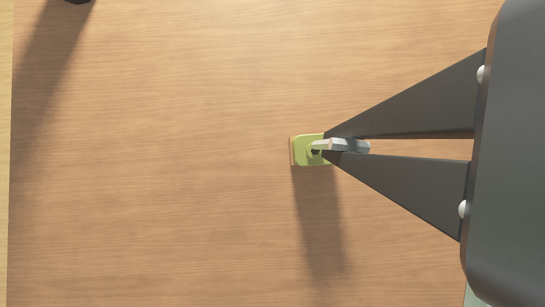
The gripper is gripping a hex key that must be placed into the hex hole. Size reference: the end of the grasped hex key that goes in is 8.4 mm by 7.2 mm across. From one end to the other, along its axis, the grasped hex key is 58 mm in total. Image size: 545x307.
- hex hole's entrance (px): (315, 150)
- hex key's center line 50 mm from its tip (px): (335, 144)
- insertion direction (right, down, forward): [0.02, -0.04, 1.00]
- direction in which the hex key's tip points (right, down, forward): [-0.04, -0.03, 1.00]
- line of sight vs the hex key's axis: 14 degrees
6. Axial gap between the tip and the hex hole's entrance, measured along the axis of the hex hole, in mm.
Unclear when looking along the axis: about 0 to 6 mm. A side view would settle it.
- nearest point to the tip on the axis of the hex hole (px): (315, 150)
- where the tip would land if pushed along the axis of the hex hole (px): (315, 145)
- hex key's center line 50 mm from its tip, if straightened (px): (330, 145)
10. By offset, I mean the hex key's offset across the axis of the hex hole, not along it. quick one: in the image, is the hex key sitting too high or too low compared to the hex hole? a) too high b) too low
a
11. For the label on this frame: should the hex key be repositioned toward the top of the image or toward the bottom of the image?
Bottom
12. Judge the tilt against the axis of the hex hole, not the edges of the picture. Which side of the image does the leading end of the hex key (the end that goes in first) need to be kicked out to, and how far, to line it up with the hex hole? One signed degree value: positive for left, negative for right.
-4°
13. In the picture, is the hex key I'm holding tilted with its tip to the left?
Yes
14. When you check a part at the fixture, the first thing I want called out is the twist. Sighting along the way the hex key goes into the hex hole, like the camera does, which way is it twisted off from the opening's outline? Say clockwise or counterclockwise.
clockwise
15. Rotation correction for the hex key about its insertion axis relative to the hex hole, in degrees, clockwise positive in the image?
-11
